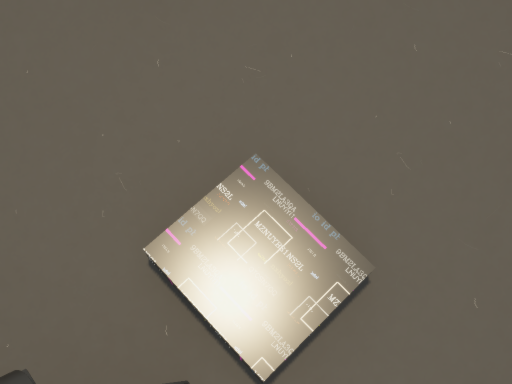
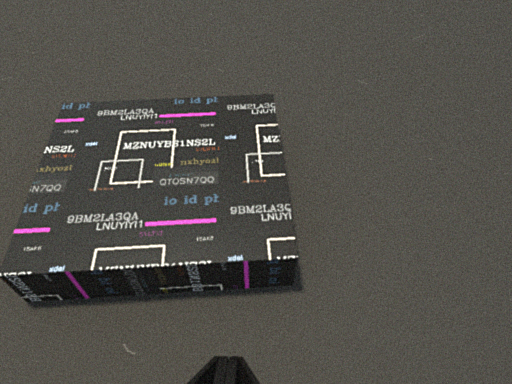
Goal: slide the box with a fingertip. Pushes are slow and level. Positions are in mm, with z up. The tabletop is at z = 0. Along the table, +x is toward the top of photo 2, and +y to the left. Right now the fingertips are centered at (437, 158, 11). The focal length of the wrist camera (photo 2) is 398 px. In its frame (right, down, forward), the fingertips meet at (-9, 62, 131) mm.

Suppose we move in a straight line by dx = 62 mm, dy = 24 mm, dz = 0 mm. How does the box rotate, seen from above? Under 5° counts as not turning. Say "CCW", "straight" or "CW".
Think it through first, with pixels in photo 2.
The push goes from (228, 381) to (178, 224).
In photo 2, it goes mostly up.
The center of mass is at (165, 184).
The push's line passes through the center of mass.
Pushing up, through the center of mass, slides it with almost no turn.
Answer: straight

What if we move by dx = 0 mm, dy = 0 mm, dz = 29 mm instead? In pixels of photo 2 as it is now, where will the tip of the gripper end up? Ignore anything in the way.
(222, 353)

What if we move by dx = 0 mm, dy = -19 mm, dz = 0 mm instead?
(285, 381)
